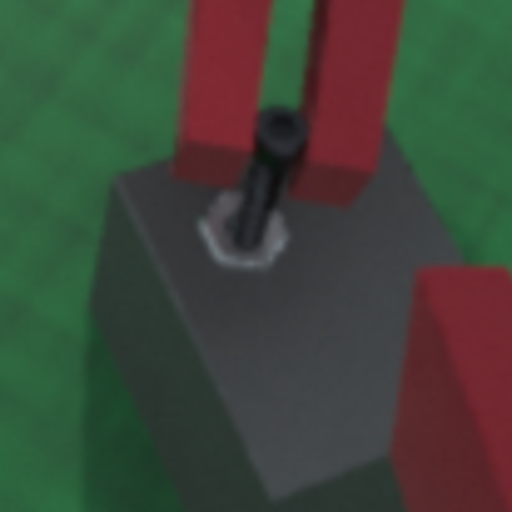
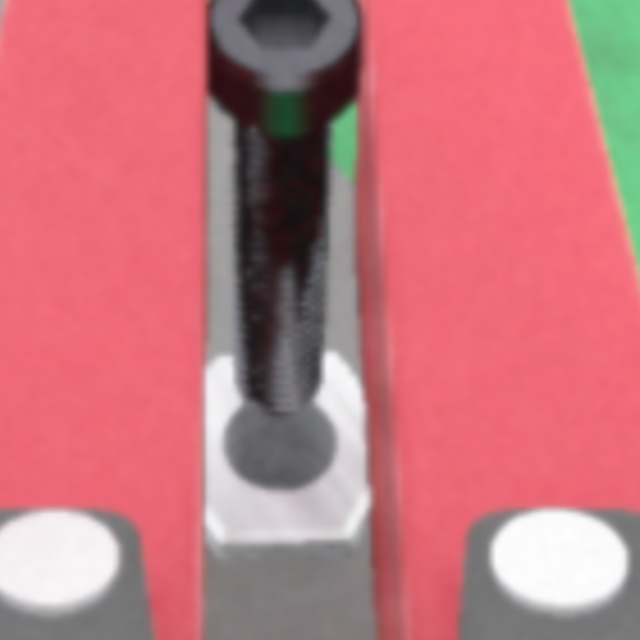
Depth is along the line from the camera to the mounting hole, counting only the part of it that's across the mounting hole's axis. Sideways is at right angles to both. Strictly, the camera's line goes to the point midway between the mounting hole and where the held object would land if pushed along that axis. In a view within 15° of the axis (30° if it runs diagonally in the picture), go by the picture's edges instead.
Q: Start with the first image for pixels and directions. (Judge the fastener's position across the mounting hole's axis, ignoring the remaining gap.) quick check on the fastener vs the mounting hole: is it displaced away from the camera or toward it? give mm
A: toward the camera, 2.6 mm
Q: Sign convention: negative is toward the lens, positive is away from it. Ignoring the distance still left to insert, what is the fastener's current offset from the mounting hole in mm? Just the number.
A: -2.6
